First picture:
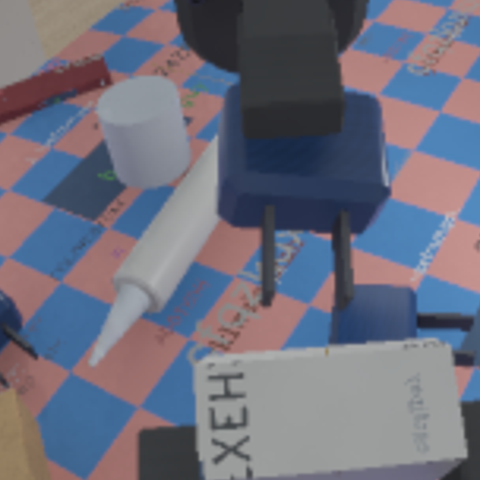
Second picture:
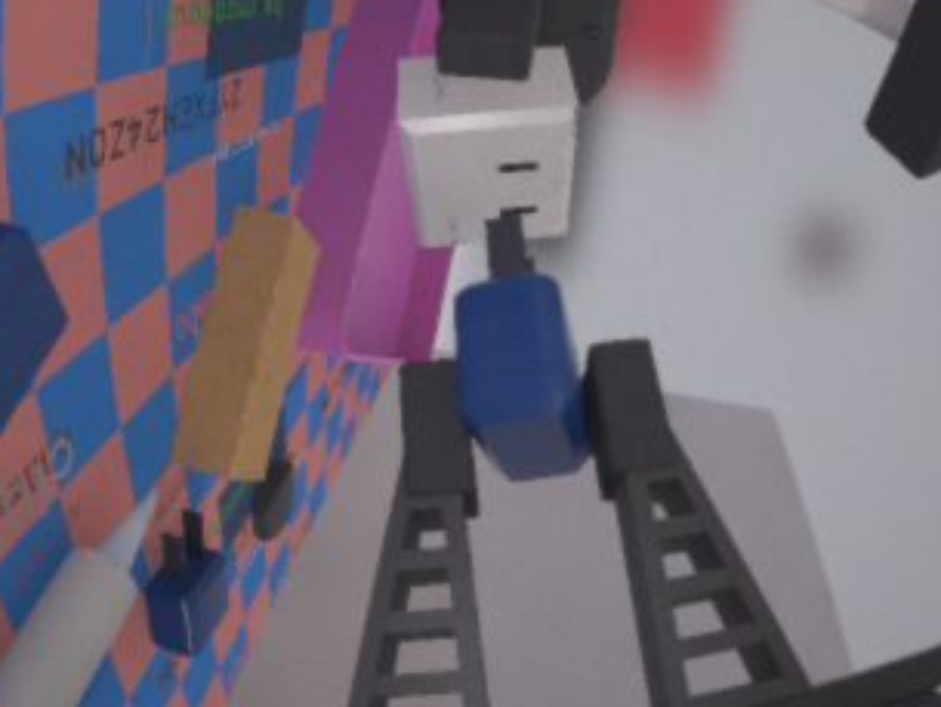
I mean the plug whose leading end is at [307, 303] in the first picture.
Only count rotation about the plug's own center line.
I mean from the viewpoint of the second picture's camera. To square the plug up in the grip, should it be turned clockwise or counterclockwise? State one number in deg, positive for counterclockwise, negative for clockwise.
-11
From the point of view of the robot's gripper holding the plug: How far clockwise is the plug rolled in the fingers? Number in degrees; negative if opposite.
-11
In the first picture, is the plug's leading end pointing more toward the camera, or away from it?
toward
